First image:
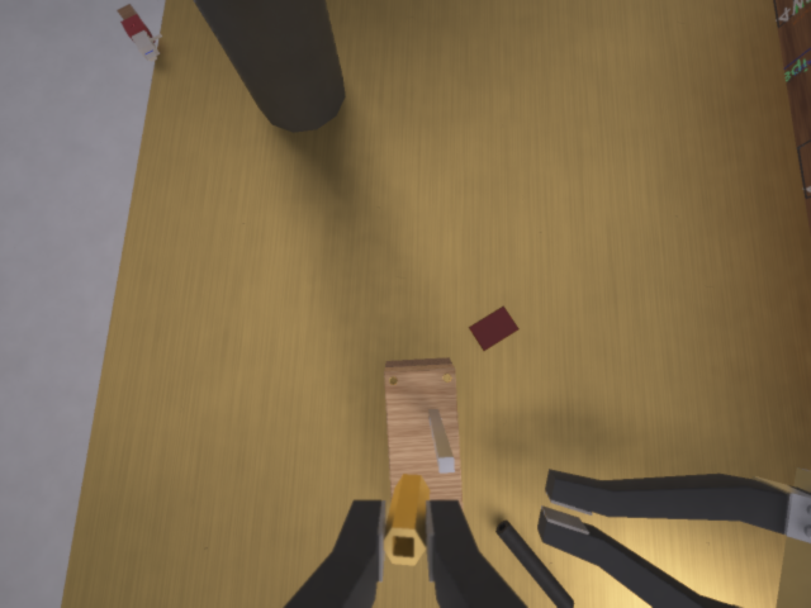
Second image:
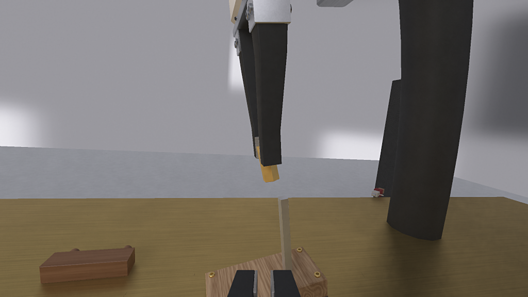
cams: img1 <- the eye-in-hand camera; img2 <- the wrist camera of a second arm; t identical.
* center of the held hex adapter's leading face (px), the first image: (412, 488)
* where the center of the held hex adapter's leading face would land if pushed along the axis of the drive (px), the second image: (272, 191)
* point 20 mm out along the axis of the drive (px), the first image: (453, 490)
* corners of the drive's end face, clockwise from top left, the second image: (277, 196), (285, 195), (288, 198), (280, 200)
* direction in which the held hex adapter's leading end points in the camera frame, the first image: [0.11, -0.10, 0.99]
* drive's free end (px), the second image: (282, 197)
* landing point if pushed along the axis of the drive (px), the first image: (411, 475)
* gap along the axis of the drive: 10 mm
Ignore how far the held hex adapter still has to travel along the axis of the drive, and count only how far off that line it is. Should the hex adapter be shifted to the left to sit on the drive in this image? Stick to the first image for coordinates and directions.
No
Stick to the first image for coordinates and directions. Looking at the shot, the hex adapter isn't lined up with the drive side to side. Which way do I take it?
Right
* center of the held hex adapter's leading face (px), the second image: (271, 179)
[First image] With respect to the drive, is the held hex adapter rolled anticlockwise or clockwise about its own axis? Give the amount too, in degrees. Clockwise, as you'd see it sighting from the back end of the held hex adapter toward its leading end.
clockwise, 3 degrees
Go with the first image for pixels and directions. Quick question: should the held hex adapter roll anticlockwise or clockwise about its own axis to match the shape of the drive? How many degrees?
anticlockwise, 3 degrees
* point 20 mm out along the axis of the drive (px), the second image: (281, 172)
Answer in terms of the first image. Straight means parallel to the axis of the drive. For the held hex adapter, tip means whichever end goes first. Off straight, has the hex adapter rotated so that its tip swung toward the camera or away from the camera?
Toward the camera
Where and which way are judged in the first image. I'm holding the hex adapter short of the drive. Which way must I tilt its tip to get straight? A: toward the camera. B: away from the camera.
B
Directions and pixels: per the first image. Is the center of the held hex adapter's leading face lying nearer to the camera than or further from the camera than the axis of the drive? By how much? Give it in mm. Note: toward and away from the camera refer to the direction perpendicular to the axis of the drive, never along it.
further, 2 mm
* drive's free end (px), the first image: (446, 465)
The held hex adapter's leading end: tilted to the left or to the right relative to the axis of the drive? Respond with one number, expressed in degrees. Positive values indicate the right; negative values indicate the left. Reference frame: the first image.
7
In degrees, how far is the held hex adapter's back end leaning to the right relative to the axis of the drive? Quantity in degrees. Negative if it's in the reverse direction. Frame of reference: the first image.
-7
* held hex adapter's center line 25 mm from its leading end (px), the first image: (404, 537)
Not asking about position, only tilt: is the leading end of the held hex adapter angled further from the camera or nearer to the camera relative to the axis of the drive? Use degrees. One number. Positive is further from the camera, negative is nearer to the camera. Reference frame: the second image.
-5
